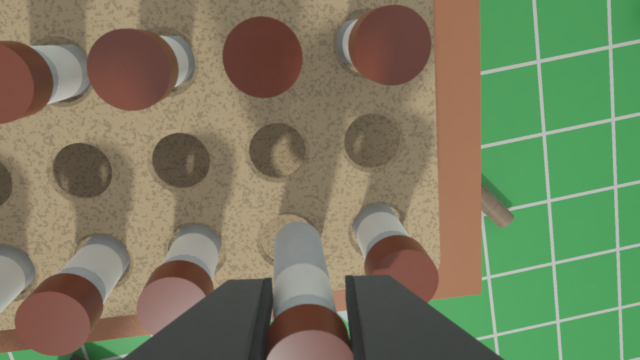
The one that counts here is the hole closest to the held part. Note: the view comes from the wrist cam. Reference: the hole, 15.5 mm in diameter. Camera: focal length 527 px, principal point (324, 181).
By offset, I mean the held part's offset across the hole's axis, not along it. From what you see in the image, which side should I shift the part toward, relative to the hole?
The left
